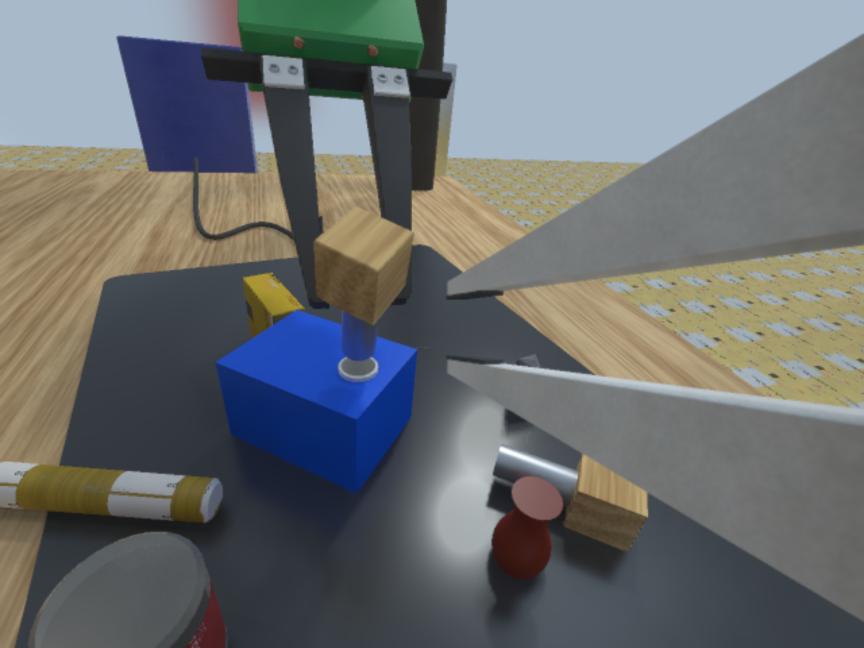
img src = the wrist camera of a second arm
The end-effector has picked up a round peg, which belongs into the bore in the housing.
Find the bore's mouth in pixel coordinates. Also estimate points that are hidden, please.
(358, 365)
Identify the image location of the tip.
(358, 347)
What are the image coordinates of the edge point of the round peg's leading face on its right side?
(375, 347)
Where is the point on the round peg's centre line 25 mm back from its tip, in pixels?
(360, 312)
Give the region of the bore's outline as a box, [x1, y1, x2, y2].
[341, 355, 375, 376]
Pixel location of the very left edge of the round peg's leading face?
(341, 346)
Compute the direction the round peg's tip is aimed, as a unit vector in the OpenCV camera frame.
[-0.15, 0.62, 0.77]
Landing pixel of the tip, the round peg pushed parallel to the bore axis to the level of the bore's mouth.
(358, 368)
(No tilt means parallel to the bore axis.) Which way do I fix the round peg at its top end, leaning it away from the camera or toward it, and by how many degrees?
Away from the camera, 19°
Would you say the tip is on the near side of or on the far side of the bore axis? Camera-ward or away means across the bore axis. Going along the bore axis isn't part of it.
near side
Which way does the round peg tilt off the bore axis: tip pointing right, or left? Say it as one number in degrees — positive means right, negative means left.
-2
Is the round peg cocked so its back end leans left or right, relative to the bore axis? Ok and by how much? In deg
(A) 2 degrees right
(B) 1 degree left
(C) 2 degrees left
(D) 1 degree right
A
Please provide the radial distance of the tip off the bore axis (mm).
2.3
